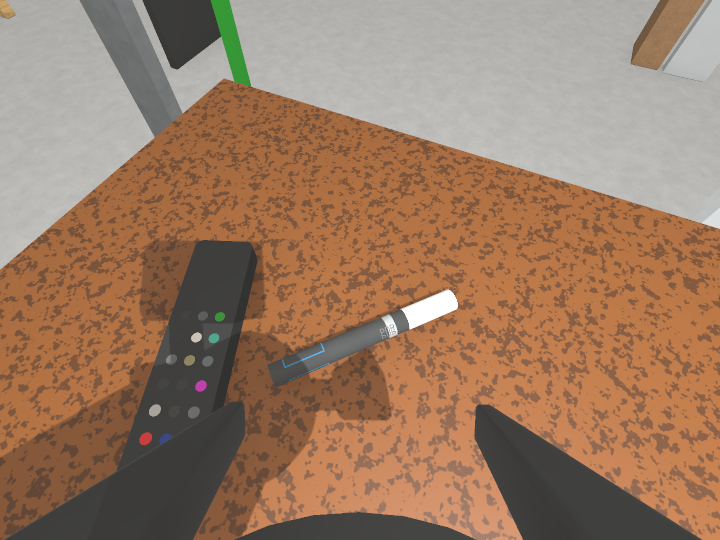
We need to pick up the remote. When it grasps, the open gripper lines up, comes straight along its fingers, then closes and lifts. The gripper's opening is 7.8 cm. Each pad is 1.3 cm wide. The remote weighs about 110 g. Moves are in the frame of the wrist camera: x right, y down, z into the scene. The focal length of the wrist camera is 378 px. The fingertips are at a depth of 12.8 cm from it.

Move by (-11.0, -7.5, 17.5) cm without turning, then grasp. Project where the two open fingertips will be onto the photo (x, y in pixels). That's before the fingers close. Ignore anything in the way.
(174, 239) and (271, 240)

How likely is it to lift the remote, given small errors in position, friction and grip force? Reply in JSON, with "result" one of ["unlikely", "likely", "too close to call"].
{"result": "too close to call"}
